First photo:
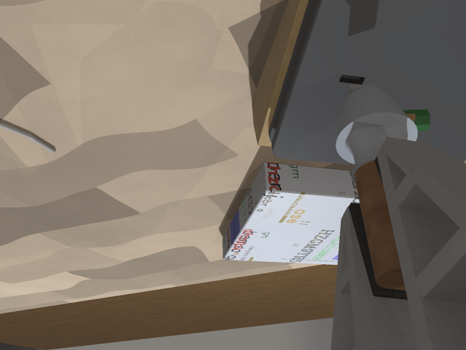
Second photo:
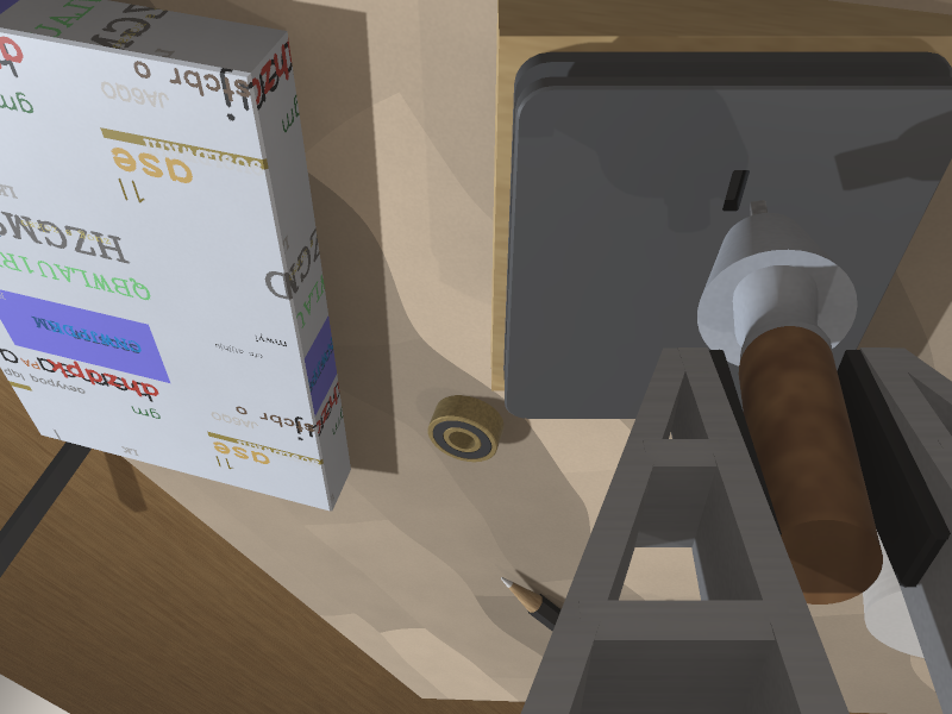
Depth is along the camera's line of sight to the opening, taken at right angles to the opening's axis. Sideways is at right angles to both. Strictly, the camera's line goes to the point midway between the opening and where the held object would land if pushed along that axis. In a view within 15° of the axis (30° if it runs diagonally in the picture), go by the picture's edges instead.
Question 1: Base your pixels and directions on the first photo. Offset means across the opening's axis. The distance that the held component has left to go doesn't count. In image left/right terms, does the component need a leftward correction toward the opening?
Yes
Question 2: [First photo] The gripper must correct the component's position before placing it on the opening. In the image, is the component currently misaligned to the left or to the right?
To the right
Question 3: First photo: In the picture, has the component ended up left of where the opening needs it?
No
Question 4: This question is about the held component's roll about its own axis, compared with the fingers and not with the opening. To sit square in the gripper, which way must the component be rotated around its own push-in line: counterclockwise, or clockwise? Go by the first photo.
It must be rotated clockwise, by 15 degrees.
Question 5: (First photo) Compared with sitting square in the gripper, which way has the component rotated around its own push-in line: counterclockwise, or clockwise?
It has rotated counterclockwise, by 15 degrees.
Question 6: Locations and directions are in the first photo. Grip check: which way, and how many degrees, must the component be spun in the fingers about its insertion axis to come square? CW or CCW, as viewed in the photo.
CW 15°
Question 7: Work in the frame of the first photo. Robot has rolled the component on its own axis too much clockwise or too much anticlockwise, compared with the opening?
anticlockwise
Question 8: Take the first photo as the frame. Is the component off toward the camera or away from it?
toward
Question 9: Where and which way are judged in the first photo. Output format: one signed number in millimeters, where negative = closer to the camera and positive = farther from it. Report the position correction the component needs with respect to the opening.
1
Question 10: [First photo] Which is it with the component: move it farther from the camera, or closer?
Move it farther from the camera, 1 mm.
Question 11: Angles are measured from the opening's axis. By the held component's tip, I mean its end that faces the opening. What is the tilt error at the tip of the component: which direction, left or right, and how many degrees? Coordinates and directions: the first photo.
Right, 9°
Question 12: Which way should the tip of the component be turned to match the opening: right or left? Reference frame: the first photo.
Left
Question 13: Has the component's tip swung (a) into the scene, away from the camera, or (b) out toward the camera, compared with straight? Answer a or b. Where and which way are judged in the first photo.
b
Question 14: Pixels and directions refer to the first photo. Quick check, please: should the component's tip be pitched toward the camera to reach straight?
No
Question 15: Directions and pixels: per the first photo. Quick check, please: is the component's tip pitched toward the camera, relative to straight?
Yes
